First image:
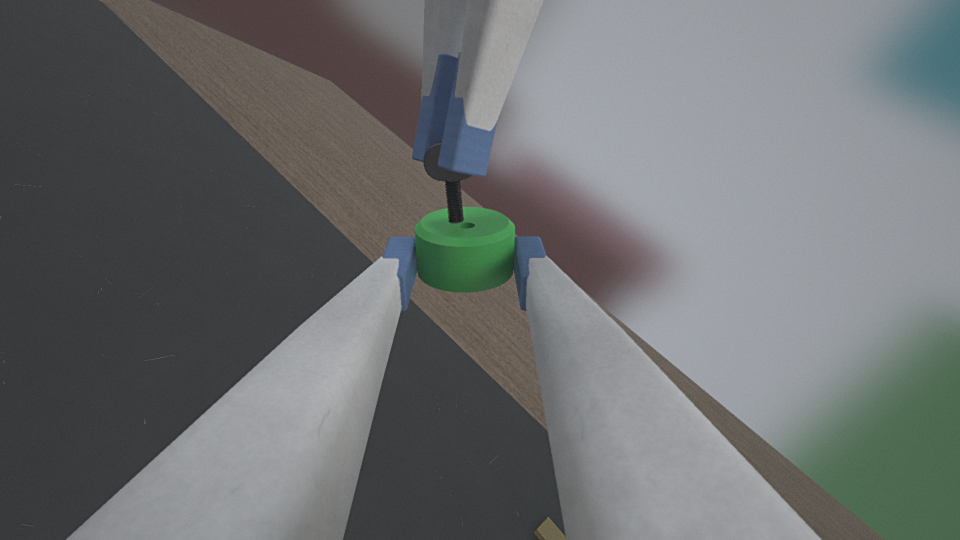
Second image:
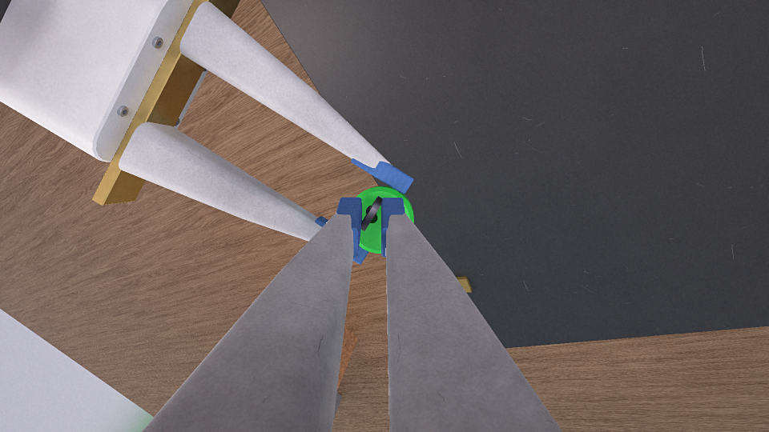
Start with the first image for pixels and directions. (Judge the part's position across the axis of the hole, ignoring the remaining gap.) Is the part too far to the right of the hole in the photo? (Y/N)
N

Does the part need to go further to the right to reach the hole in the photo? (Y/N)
Y

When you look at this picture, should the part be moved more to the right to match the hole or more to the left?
right

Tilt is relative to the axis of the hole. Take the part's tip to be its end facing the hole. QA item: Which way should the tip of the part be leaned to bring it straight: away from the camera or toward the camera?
The tip should be leaned 4° away from the camera.

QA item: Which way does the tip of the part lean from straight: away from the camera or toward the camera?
The tip leans 4° toward the camera.

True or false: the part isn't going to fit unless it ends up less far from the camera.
False

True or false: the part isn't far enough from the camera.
True

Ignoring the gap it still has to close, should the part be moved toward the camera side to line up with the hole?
No

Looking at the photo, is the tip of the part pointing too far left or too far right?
It's pointing too far right.

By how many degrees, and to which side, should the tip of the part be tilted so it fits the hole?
4° to the left

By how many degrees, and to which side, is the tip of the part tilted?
4° to the right
